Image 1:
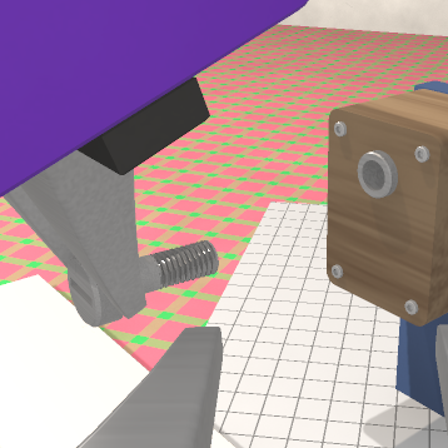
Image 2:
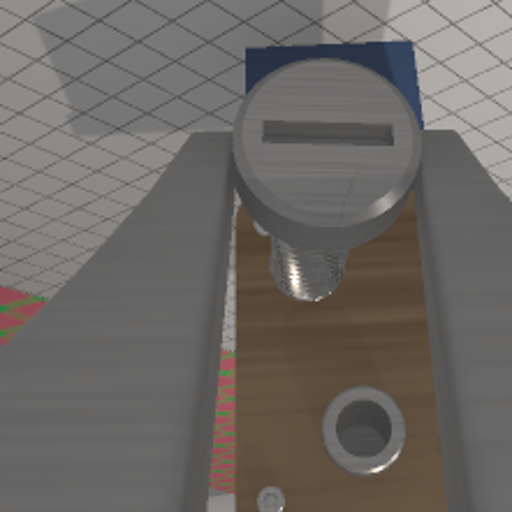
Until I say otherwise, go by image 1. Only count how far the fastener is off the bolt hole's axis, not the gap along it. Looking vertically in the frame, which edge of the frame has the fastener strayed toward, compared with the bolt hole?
The bottom edge
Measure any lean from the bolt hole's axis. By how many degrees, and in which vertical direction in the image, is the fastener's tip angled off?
3° down
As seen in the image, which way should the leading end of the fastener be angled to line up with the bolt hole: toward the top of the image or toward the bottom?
top
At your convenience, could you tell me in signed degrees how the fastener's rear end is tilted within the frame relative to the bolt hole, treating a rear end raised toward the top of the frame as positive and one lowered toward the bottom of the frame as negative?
+3°
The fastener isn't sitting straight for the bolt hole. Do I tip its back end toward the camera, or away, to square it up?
Toward
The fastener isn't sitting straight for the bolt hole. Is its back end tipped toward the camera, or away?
Away
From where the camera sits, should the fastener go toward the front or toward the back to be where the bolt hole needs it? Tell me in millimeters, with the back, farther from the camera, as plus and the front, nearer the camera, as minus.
+5.3 mm
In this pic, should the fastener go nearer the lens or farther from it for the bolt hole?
Farther
